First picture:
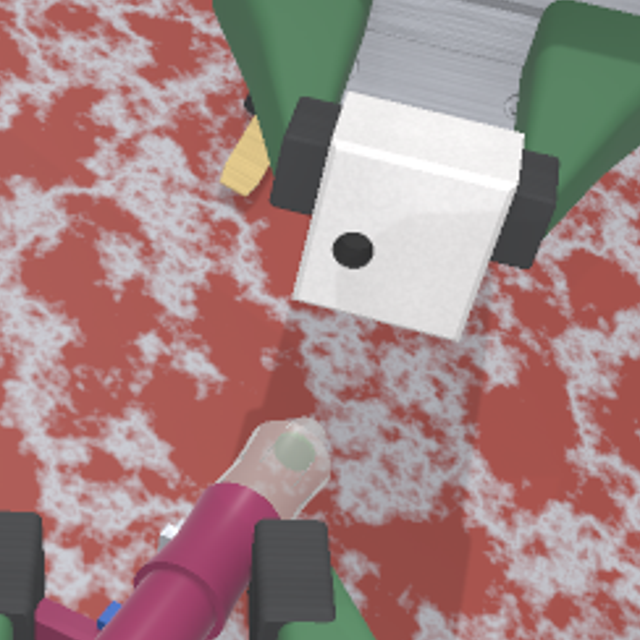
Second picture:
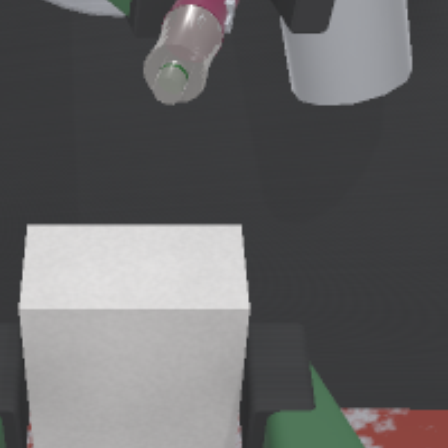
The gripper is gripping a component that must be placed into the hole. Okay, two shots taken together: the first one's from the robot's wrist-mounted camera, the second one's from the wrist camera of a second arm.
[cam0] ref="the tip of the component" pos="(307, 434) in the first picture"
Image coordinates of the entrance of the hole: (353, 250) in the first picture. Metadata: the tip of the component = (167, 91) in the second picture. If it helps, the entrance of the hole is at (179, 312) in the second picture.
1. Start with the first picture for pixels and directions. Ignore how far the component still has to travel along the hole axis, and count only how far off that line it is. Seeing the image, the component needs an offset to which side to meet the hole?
The left
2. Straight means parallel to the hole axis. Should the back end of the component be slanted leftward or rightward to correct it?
It should be slanted rightward.
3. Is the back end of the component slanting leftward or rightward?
It slants leftward.
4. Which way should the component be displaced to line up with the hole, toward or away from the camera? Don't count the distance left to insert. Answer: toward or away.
away
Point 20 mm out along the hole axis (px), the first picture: (331, 326)
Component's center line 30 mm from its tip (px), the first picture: (191, 585)
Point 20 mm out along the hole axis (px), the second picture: (176, 218)
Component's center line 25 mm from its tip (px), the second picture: (200, 15)
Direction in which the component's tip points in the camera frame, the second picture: [-0.25, 0.71, -0.65]
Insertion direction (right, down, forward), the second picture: [0.00, 0.74, -0.67]
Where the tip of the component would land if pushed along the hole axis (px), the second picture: (174, 293)
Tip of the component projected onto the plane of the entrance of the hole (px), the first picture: (363, 231)
